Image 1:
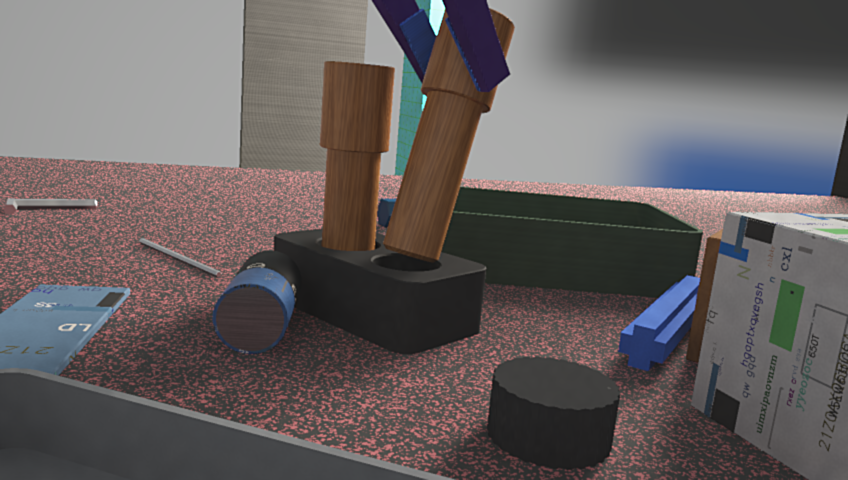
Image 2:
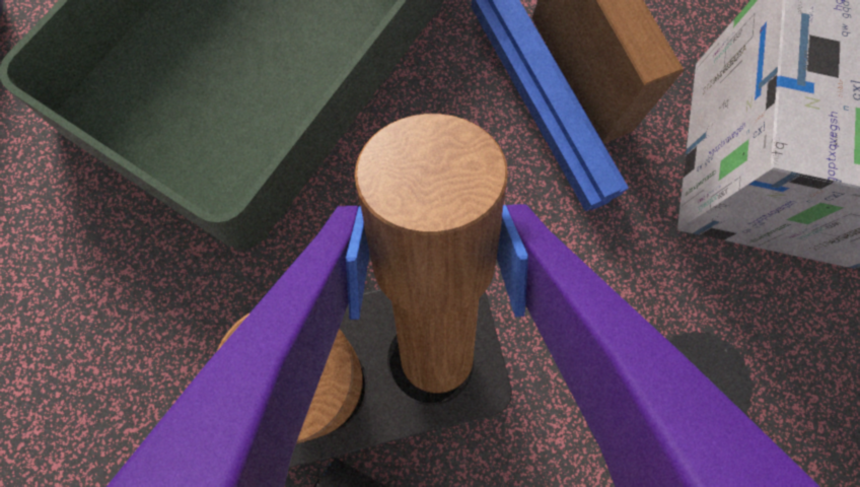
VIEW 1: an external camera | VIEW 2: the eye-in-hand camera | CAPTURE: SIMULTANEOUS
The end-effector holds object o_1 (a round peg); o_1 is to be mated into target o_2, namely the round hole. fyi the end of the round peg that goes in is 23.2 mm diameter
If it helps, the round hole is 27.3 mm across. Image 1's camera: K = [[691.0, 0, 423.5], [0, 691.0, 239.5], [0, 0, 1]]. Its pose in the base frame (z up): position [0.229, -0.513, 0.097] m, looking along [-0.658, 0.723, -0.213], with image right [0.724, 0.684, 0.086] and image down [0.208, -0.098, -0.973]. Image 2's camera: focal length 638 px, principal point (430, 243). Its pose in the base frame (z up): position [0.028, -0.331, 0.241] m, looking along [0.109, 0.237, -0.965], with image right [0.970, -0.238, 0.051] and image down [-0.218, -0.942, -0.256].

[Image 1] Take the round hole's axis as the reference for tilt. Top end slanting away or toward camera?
away

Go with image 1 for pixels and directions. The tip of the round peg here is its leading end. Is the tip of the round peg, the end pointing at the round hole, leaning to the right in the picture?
No

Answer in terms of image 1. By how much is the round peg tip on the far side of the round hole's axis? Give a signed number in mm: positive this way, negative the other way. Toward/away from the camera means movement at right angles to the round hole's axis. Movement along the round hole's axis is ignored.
-1.6

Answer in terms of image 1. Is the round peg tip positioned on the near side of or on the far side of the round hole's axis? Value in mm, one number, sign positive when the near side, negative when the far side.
+1.6

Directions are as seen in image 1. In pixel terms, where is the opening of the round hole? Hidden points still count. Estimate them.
(406, 261)

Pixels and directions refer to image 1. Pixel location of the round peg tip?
(409, 255)

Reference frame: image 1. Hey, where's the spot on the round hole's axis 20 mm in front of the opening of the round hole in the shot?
(410, 213)

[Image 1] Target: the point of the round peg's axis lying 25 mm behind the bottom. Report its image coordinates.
(427, 195)

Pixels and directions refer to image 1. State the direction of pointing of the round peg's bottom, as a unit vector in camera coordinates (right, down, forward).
[-0.28, 0.96, -0.01]

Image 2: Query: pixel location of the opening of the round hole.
(430, 360)

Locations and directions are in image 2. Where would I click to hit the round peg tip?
(437, 359)

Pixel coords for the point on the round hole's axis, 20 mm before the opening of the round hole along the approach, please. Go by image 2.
(434, 355)

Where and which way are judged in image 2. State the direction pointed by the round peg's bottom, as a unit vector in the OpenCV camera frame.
[0.02, 0.52, 0.85]

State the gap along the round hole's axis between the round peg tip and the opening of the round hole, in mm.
3.1 mm

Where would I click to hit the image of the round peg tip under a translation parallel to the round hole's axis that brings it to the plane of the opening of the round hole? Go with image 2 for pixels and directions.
(436, 360)

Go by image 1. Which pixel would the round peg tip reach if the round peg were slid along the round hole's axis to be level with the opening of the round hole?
(408, 263)

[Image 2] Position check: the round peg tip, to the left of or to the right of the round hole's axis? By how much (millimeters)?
Right, 1.9 mm
